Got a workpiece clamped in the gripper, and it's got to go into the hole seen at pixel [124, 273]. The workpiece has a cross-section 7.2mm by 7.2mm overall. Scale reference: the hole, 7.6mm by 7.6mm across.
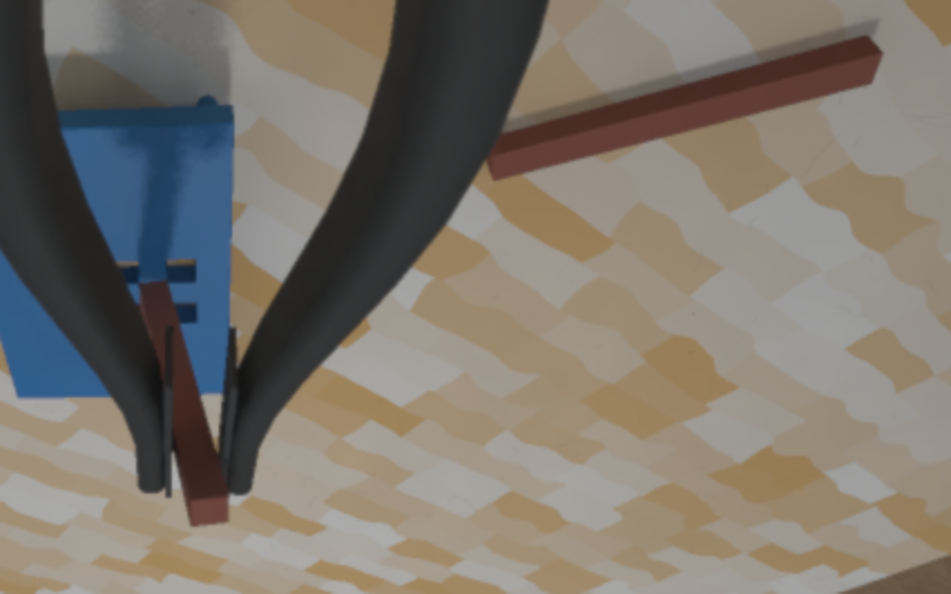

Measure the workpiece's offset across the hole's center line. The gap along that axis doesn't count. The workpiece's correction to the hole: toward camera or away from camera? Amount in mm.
Toward camera, 1.3 mm.
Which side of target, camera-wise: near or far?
Far.
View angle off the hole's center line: 42 degrees
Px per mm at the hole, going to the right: 3.9
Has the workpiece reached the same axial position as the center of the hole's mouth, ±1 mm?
No
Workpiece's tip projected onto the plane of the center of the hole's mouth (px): x=153, y=278
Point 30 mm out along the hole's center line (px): x=119, y=360
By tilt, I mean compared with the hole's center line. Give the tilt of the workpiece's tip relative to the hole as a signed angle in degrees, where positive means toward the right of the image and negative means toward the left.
-8°
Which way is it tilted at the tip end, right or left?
left
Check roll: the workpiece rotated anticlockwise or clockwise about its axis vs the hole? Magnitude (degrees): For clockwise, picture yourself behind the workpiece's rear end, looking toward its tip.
2 degrees clockwise
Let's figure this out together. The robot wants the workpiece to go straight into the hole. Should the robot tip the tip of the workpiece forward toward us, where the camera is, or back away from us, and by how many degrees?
Forward toward us, 13 degrees.
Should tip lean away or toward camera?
toward
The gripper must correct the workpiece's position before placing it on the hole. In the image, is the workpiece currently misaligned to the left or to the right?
To the right
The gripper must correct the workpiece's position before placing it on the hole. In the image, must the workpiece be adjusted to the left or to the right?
To the left
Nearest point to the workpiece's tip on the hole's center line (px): x=123, y=288
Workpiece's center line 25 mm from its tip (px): x=167, y=350
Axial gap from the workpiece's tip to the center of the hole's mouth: 5.6 mm
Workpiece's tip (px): x=153, y=293
